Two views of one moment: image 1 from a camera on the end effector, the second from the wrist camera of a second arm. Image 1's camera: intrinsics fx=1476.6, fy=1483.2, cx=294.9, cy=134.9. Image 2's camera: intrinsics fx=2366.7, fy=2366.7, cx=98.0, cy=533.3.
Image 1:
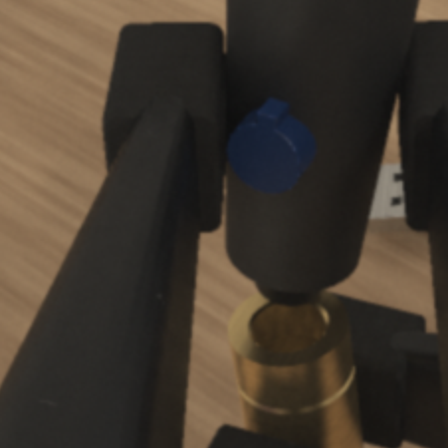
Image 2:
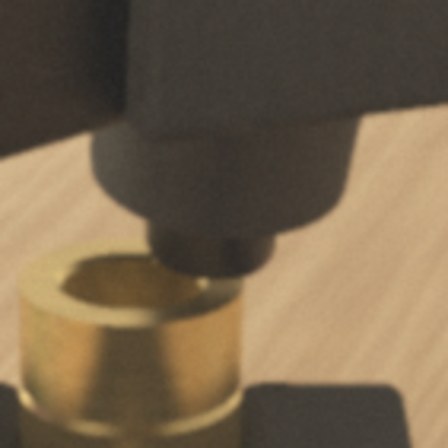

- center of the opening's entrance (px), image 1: [288, 324]
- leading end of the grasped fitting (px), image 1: [288, 284]
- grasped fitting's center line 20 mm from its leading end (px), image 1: [306, 130]
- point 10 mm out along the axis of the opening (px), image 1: [277, 250]
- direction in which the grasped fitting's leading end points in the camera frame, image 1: [-0.09, 0.82, 0.57]
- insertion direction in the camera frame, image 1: [0.11, 0.82, 0.56]
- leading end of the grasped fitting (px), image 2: [209, 246]
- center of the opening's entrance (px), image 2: [131, 280]
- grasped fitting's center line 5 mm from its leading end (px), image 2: [218, 169]
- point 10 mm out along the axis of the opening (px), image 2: [132, 109]
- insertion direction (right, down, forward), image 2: [0.00, 0.88, 0.48]
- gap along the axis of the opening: 1.5 mm
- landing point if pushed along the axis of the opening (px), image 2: [208, 271]
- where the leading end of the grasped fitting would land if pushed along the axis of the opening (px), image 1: [290, 294]

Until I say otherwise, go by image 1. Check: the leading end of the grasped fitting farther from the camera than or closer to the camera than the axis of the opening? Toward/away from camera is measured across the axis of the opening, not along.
farther

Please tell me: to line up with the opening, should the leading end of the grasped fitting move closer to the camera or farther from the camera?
closer

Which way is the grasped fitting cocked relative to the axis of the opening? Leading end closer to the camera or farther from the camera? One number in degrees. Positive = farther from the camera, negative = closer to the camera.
1

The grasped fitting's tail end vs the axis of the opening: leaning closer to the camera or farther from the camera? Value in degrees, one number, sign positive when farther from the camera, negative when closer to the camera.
-1

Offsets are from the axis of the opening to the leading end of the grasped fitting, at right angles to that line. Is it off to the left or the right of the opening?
right

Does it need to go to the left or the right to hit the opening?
left

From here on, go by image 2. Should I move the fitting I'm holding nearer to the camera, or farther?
I should move it nearer.

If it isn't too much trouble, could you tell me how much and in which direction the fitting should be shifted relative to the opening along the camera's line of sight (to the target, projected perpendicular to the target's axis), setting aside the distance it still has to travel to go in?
1.6 mm toward the camera
